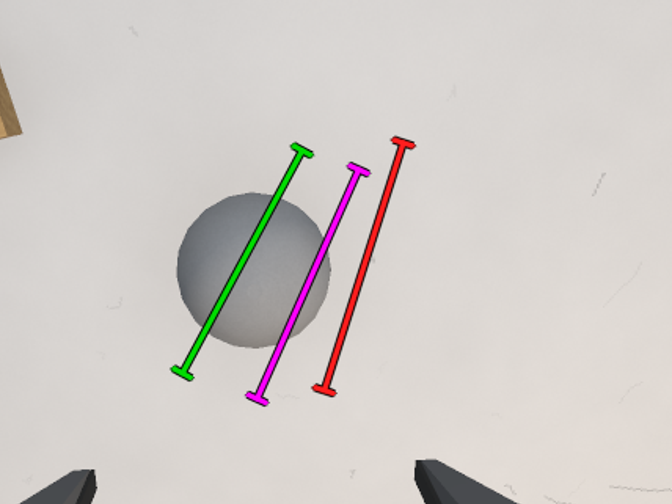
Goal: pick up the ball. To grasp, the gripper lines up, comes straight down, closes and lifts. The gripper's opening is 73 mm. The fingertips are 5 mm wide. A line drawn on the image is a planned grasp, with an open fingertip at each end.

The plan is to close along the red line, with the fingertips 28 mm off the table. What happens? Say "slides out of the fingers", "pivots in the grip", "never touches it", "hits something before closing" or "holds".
never touches it
